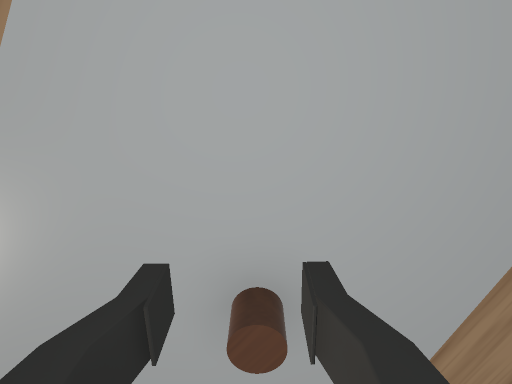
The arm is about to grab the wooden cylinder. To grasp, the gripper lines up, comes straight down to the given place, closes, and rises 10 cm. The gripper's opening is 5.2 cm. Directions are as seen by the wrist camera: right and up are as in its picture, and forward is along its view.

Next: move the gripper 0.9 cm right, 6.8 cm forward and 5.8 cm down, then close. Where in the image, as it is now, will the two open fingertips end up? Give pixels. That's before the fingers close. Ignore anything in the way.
(216, 352) and (301, 351)

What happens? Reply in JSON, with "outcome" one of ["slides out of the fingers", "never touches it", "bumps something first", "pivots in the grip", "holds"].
{"outcome": "holds"}
